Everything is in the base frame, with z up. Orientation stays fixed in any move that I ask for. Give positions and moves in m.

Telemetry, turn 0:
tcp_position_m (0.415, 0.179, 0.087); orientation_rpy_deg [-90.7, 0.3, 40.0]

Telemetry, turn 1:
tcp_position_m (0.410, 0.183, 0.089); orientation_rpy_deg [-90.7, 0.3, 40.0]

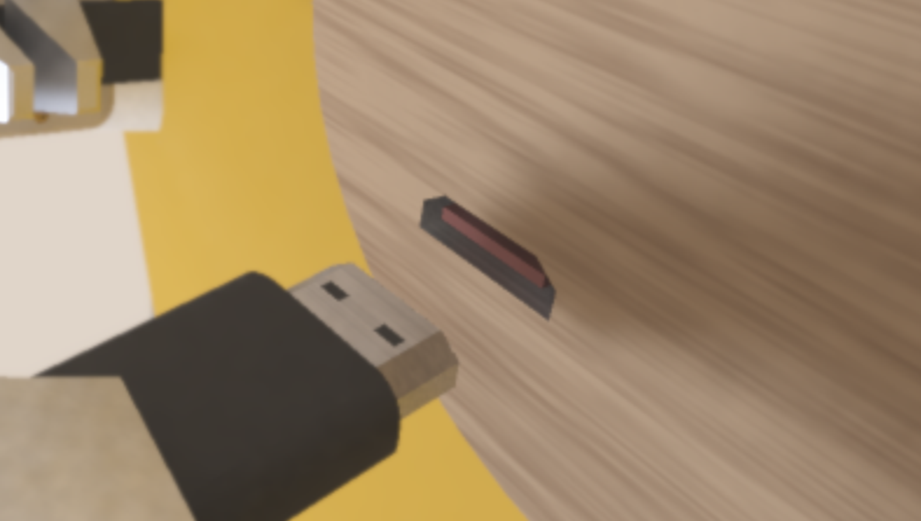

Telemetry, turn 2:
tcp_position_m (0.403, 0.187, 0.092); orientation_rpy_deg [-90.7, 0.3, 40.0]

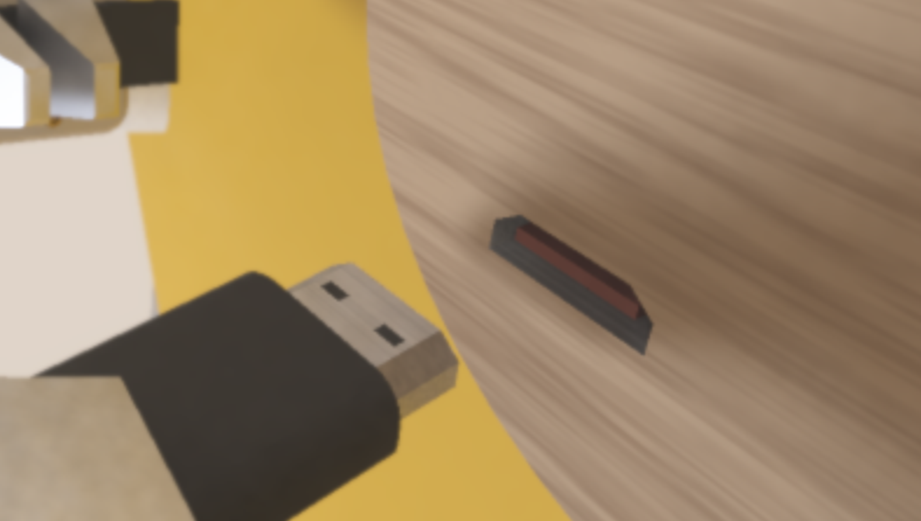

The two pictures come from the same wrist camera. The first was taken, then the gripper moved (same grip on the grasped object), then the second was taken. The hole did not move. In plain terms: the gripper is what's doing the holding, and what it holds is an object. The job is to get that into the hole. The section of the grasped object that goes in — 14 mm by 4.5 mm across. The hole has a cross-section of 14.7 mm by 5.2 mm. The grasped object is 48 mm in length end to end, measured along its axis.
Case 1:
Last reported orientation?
[-90.7, 0.3, 40.0]
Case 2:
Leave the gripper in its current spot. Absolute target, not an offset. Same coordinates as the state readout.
(0.403, 0.187, 0.092)
